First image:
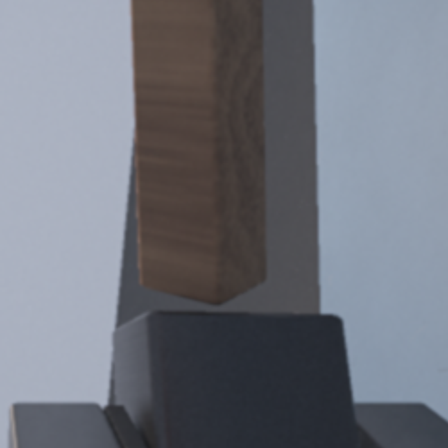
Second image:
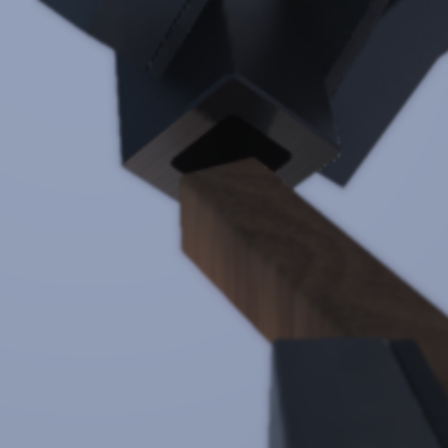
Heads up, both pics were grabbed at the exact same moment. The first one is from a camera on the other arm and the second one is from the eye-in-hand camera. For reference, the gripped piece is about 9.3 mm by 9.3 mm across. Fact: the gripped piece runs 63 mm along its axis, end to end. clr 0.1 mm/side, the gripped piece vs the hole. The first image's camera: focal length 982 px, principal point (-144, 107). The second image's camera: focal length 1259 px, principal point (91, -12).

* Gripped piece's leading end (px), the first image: (203, 285)
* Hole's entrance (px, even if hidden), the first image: (217, 322)
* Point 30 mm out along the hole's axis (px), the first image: (192, 39)
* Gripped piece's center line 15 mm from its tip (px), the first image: (199, 141)
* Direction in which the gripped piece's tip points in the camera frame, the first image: [0.08, 0.98, 0.16]
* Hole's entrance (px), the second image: (231, 159)
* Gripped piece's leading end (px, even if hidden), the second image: (217, 203)
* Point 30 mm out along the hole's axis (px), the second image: (269, 404)
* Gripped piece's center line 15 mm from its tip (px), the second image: (293, 273)
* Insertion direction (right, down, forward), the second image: [-0.02, -0.60, 0.80]
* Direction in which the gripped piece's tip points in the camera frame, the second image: [-0.39, -0.29, 0.87]
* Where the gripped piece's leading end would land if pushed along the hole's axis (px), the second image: (213, 175)
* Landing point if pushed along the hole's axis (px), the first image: (206, 326)
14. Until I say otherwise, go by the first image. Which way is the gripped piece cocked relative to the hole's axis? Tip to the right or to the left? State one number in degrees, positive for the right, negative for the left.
-3
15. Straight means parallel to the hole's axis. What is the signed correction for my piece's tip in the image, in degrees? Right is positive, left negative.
3°
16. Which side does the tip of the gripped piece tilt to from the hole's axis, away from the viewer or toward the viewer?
Away
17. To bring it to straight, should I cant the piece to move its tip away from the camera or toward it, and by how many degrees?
Tip toward the camera, 28°
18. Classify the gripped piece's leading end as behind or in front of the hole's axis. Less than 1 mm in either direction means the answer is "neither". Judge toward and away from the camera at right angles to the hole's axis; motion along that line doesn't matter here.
Behind
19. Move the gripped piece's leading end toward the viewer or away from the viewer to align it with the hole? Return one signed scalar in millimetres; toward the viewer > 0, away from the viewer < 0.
3
